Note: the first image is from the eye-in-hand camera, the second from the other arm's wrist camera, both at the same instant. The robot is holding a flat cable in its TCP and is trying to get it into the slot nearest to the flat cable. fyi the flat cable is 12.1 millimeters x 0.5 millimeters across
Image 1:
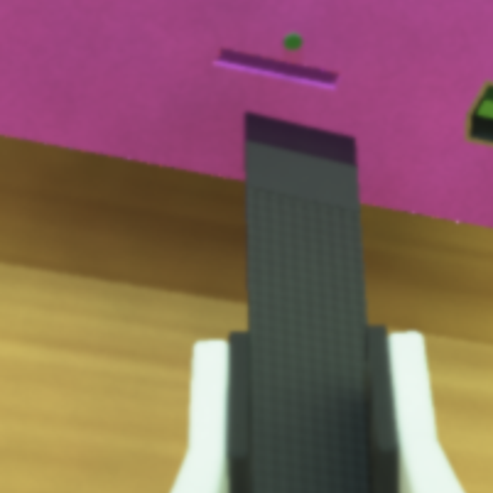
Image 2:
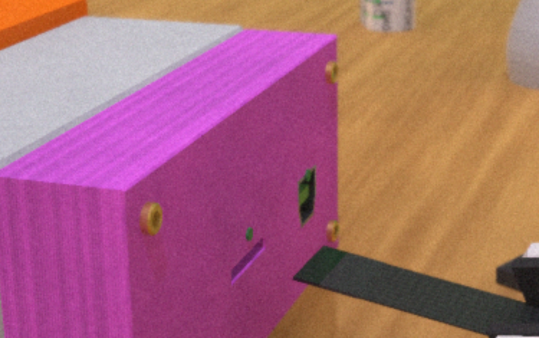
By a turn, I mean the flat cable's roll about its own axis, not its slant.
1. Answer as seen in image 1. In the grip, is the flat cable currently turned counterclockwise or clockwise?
Clockwise
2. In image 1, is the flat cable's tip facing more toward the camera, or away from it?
Away
